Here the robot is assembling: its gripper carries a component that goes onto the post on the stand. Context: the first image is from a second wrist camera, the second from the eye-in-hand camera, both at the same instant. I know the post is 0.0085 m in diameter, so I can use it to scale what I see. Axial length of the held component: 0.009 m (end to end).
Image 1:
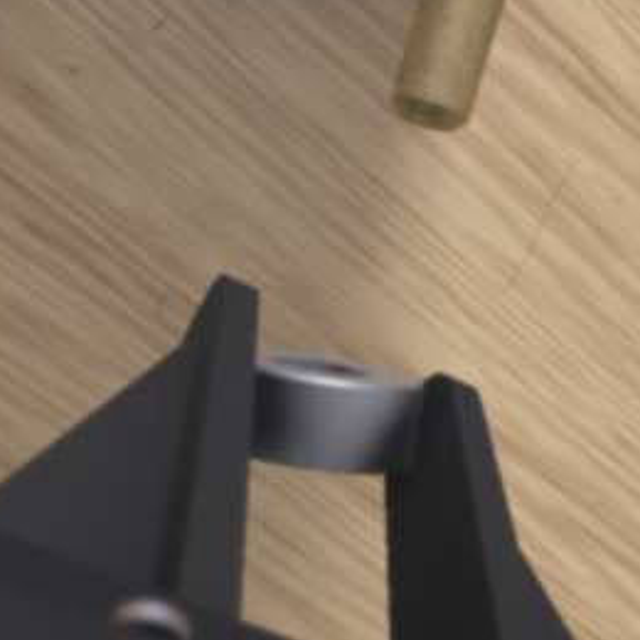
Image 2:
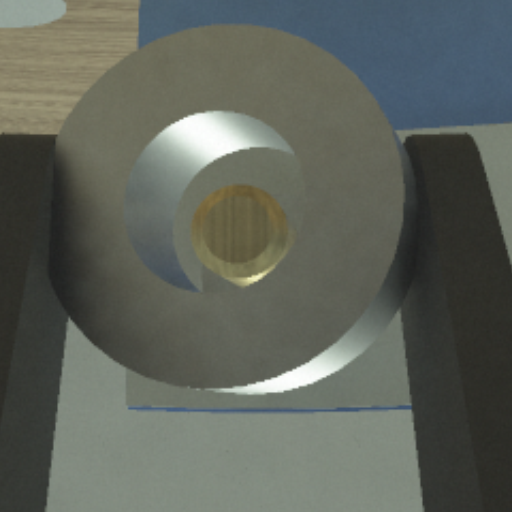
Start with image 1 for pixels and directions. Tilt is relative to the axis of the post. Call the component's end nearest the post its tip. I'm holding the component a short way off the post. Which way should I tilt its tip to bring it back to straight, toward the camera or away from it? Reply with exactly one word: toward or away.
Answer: away

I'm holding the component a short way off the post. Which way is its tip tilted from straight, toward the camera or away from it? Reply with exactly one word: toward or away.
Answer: toward

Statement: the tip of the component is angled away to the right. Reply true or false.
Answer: false

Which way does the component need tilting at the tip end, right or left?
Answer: Right

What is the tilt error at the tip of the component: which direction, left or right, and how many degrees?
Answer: Left, 8°

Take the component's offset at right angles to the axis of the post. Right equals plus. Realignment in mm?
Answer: 3.3 mm

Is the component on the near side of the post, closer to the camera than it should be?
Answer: Yes
